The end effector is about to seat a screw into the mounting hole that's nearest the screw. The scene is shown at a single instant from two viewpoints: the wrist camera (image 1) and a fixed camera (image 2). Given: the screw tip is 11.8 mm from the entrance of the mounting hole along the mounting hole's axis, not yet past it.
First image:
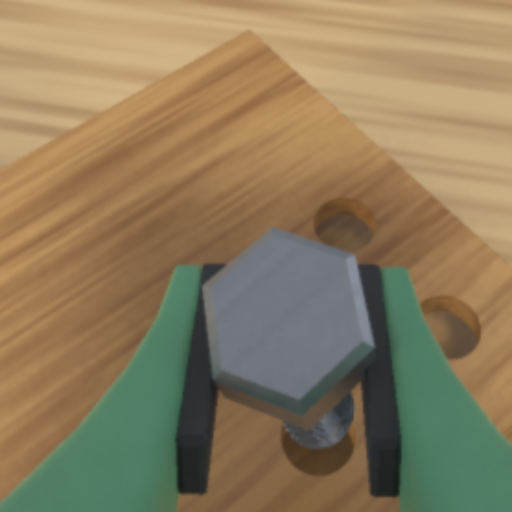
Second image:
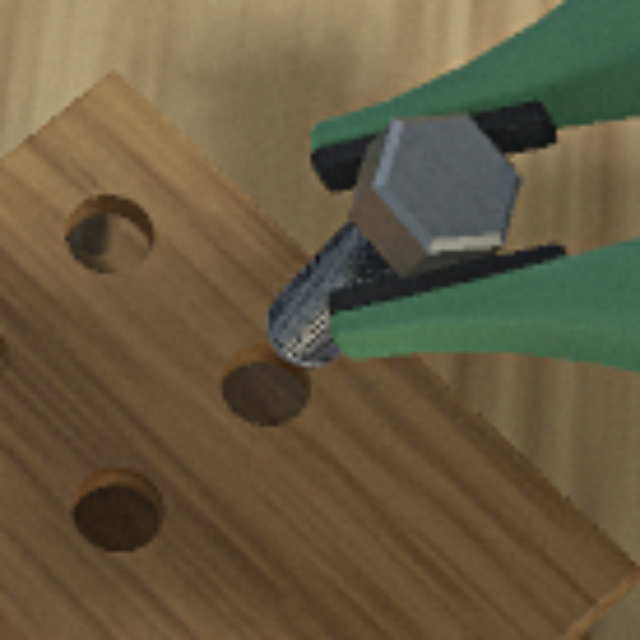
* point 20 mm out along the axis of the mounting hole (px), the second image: (287, 287)
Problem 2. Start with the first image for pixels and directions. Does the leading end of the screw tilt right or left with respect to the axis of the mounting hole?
right
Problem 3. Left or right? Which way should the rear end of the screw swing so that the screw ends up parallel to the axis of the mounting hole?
right
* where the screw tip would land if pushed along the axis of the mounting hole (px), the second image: (290, 386)
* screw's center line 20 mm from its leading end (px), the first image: (302, 362)
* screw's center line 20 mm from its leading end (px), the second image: (384, 247)
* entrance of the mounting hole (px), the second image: (265, 384)
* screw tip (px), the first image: (318, 408)
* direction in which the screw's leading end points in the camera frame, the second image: [-0.28, 0.45, 0.85]
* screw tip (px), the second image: (304, 329)
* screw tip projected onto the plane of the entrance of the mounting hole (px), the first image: (316, 457)
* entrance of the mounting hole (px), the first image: (318, 436)
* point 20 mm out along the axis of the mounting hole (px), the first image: (321, 348)
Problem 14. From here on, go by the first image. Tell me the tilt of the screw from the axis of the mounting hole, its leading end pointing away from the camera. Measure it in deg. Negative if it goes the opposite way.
14
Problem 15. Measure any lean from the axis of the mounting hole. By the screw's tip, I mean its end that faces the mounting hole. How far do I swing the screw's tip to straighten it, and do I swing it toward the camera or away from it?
14°, toward the camera
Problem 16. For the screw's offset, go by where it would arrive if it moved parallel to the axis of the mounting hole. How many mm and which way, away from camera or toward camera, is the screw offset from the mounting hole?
2 mm toward the camera.
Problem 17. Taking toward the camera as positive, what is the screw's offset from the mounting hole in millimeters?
2 mm
